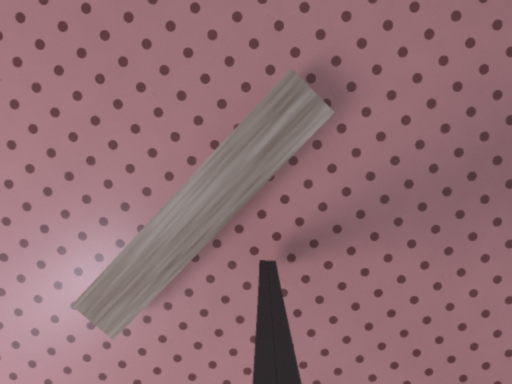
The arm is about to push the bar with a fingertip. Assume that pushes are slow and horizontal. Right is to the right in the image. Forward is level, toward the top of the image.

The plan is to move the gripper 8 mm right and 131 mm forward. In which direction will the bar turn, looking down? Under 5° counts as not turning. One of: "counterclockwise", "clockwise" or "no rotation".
counterclockwise

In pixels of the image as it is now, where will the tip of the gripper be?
(280, 76)

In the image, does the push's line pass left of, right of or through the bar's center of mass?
Right of it
